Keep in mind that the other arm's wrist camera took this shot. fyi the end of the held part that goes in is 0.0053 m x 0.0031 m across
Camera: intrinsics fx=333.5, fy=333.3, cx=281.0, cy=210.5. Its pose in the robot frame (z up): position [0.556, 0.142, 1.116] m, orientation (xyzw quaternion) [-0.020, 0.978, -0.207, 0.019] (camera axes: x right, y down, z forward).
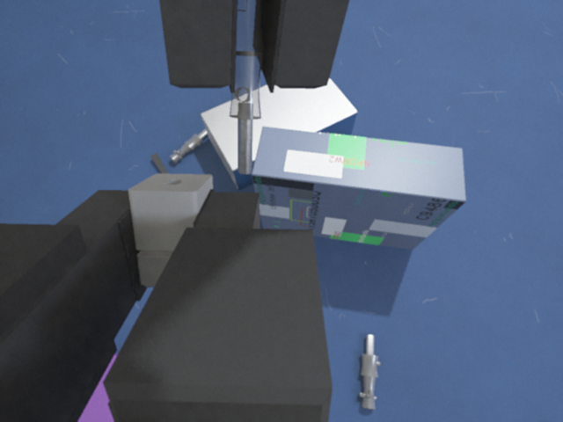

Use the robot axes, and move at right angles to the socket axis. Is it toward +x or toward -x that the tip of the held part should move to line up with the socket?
+x
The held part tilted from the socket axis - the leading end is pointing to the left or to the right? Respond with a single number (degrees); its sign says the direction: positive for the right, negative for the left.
-2
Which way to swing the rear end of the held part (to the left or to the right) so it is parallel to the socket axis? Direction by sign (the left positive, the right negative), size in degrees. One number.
2
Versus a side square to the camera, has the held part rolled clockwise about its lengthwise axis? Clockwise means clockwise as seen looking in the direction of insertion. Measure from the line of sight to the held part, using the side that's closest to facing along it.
No
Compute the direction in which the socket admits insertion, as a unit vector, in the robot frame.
[0.00, 0.74, -0.67]
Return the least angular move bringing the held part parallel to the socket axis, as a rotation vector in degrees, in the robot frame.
[1, 1, 1]
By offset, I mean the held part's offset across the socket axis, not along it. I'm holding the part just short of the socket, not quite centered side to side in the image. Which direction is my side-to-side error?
Rightward.
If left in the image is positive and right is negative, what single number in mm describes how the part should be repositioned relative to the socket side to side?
+16 mm
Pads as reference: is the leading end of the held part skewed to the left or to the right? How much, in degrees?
2° left
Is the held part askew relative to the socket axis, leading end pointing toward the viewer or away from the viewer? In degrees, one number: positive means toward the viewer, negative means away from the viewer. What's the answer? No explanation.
-2
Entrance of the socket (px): (174,181)
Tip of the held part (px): (244,171)
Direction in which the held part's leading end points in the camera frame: [-0.05, 0.94, 0.34]
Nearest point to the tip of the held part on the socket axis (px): (173,173)
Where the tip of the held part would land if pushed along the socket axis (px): (244,179)
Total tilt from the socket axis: 2°
